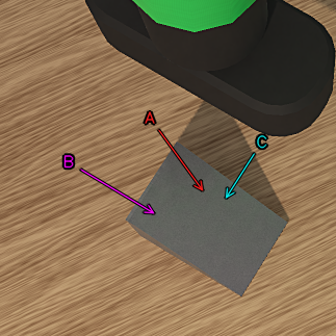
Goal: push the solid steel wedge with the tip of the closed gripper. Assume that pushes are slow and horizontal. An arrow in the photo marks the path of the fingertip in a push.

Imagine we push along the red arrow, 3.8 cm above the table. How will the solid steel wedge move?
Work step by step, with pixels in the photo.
The push goes from (158, 130) to (202, 189).
In the photo, it goes mostly down.
The center of mass is at (196, 215). Projected to the push's height, it's at (191, 206).
The push's line passes right of the center of mass.
Pushing down, right of the center of mass, turns it clockwise.
Answer: It slides, and turns clockwise by about 25° (seen from above).
